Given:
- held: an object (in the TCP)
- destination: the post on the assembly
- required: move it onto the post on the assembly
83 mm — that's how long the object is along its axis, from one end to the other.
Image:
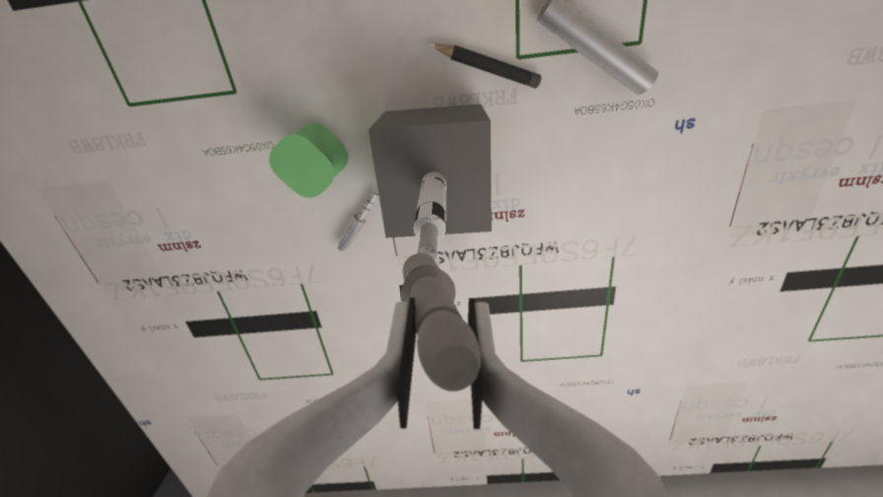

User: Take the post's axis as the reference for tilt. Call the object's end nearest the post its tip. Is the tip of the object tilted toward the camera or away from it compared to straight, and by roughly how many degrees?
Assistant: Away from the camera, 20°
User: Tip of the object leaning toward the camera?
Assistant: No
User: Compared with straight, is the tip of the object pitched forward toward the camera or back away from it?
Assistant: The tip is pitched back away from the camera.
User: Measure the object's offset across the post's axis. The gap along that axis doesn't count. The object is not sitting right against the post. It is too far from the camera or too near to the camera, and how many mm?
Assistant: Too near to the camera, by 3.2 mm.
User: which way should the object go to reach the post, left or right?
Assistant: right
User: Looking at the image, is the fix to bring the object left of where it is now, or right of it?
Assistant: The fix is to bring it right.
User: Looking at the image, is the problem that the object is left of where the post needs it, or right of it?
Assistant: It's left of it.
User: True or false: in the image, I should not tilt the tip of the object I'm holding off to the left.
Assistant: True
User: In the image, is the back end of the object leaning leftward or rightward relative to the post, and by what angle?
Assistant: Rightward, 6°
